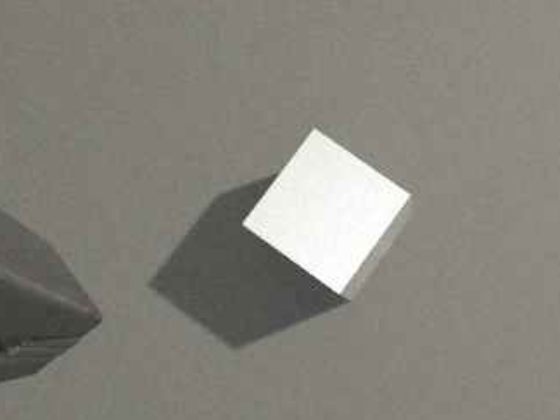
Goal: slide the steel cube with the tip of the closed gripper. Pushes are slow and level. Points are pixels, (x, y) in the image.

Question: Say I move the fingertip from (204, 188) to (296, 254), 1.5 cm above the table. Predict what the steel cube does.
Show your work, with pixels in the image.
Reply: In the image, it goes mostly right.
The center of mass is at (333, 218).
The push's line passes below the center of mass.
Pushing right, below the center of mass, turns it counterclockwise.
Answer: It slides, and turns counterclockwise by about 40° (seen from above).
